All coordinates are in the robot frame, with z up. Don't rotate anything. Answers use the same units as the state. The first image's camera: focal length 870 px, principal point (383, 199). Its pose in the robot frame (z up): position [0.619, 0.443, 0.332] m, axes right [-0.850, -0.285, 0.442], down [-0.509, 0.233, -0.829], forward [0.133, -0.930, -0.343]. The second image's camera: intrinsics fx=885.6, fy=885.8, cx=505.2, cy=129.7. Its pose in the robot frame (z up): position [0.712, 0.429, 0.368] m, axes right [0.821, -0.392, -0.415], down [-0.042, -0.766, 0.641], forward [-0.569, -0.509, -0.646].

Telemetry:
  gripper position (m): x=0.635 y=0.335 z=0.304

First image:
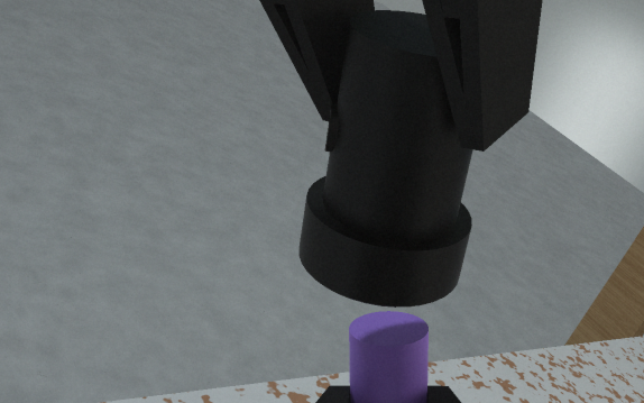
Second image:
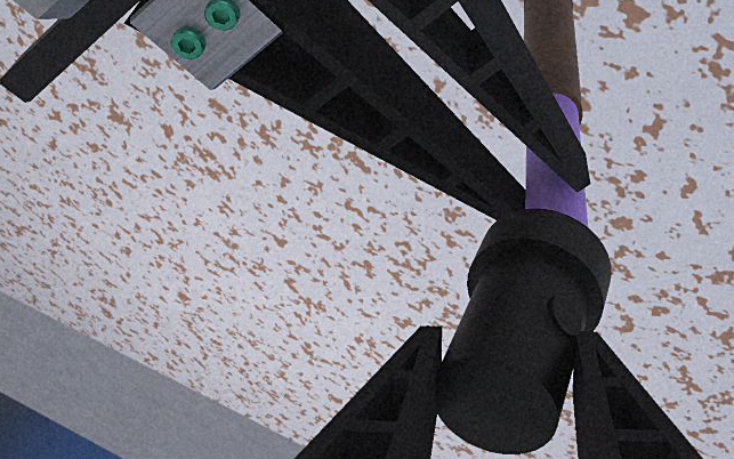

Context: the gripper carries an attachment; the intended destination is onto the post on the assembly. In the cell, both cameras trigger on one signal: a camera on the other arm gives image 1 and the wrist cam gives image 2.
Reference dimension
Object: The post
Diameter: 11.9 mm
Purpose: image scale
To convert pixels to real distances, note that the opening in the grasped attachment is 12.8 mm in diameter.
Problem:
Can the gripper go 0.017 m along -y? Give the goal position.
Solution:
x=0.635 y=0.318 z=0.304
